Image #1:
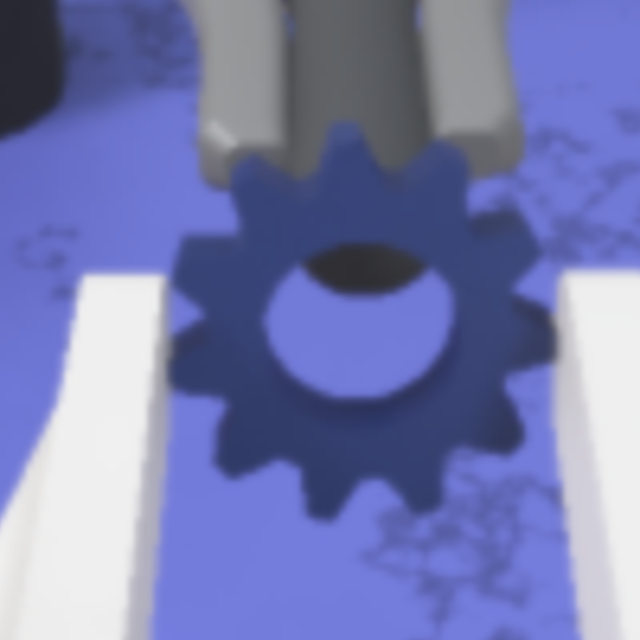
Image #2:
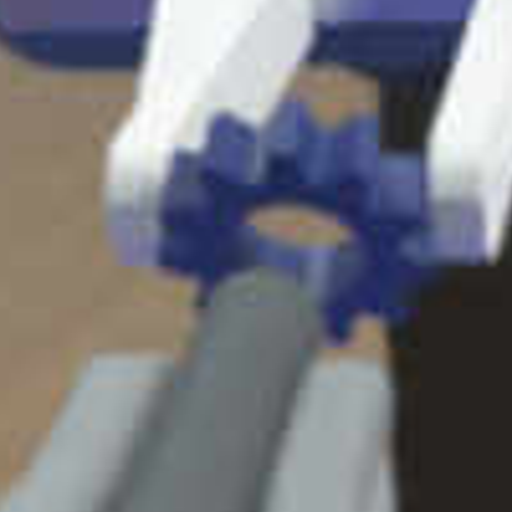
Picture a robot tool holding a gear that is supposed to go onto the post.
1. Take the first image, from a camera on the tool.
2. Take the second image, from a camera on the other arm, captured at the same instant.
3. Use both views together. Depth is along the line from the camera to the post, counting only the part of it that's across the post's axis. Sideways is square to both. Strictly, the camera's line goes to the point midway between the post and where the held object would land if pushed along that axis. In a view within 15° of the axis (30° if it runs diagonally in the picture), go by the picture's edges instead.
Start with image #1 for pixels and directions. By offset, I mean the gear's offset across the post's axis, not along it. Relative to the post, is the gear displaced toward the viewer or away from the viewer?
Toward the viewer
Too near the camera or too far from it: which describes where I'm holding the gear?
Too near the camera.
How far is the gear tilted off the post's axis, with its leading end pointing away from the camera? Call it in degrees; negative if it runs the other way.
20
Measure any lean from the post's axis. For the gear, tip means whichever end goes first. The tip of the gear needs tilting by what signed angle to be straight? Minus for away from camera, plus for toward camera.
+20°
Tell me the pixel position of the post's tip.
(366, 242)
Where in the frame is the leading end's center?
(358, 308)
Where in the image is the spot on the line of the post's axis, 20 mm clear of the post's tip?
(377, 416)
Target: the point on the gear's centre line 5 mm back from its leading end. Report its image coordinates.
(360, 328)
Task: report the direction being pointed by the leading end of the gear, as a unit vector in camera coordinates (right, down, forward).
[0.04, -0.09, 1.00]
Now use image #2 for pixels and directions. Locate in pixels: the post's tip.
(265, 321)
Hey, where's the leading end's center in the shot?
(294, 256)
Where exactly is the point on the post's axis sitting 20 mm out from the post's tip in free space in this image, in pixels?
(303, 224)
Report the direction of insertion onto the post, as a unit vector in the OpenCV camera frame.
[-0.04, 0.43, -0.90]
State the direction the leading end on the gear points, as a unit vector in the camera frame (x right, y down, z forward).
[-0.02, 0.72, -0.69]
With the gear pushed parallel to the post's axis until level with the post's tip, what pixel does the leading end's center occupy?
(274, 307)
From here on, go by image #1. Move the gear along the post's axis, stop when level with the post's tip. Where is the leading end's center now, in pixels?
(353, 226)
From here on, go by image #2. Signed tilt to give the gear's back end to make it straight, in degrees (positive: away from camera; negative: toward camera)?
+19°
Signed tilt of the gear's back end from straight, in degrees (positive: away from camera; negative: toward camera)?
-19°
